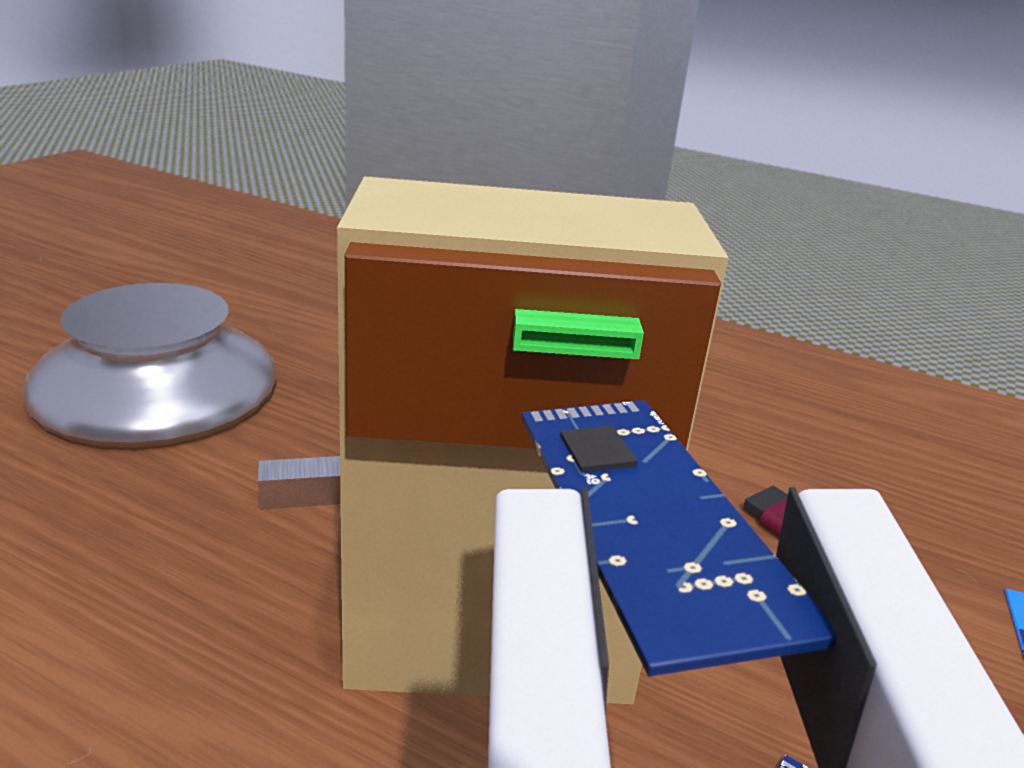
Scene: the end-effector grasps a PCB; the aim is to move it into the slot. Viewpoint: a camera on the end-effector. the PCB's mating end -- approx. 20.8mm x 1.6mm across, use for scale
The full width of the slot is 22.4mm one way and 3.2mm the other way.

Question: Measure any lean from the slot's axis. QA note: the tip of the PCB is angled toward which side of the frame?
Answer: Left
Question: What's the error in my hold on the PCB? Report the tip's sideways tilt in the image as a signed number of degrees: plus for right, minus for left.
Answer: -11.9°
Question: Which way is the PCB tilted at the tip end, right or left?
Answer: Left
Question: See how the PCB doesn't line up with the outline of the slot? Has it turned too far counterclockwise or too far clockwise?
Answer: counterclockwise
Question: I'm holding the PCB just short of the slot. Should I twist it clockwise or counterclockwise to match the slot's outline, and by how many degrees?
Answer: Clockwise, 4.9 degrees.
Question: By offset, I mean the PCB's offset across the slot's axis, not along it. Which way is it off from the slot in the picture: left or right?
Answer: Left
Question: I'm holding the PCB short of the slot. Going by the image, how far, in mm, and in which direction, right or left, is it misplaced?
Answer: 1.0 mm, left
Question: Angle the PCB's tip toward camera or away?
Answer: toward
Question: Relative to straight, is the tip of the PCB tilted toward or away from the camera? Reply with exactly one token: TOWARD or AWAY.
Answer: AWAY
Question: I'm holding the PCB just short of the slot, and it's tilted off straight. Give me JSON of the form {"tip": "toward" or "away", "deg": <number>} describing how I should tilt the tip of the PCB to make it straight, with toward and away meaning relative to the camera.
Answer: {"tip": "toward", "deg": 3.7}
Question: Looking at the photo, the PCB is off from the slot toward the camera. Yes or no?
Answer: Yes
